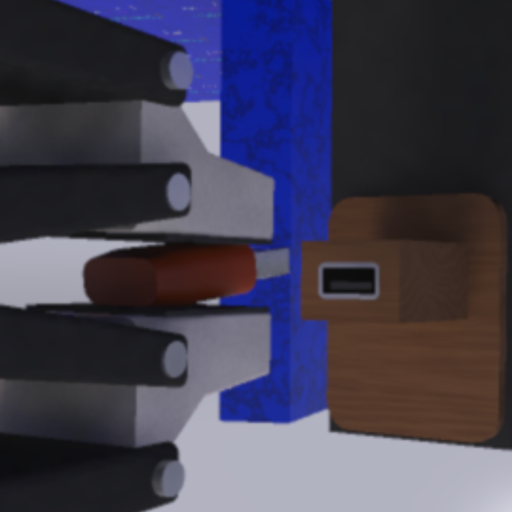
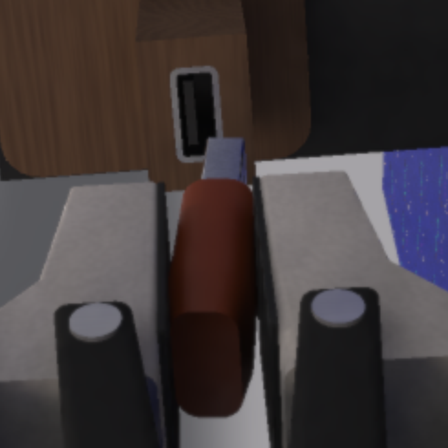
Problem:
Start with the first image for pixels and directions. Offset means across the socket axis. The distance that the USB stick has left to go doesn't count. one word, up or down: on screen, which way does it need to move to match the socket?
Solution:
down
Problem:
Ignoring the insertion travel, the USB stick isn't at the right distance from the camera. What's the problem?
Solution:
It's too far from the camera.
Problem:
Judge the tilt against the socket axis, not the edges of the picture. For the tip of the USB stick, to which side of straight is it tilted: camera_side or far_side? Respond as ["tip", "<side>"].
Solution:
["tip", "far_side"]
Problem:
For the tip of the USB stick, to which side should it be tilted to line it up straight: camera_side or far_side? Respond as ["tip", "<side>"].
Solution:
["tip", "camera_side"]
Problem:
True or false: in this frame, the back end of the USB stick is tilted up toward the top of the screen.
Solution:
False
